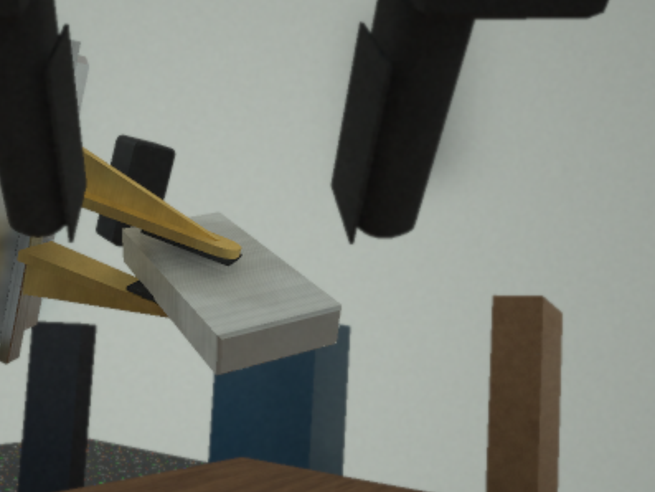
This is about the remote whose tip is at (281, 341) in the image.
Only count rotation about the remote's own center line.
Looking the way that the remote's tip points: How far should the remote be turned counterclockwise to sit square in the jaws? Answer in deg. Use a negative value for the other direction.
17
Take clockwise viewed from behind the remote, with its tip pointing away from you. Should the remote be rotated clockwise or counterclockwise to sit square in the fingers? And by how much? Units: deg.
17° counterclockwise
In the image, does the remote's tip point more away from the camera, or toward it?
Toward
